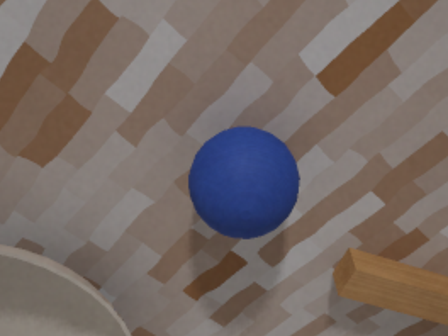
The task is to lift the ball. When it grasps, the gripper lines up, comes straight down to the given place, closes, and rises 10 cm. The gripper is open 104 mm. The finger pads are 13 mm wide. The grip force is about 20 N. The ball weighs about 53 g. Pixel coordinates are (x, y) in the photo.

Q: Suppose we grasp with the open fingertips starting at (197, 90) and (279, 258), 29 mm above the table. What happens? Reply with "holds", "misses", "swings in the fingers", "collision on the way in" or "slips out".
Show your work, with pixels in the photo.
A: Way in: clear.
The fingers overlap it by 26 mm from their tips.
Width at the pads: 54 mm
Once gripped, the pads press on it about 10° from head-on.
Weight: about 53 g
Center of mass: (243, 183), 1 mm horizontally from the middle of where it's gripped
The pads can hold that.
Answer: holds
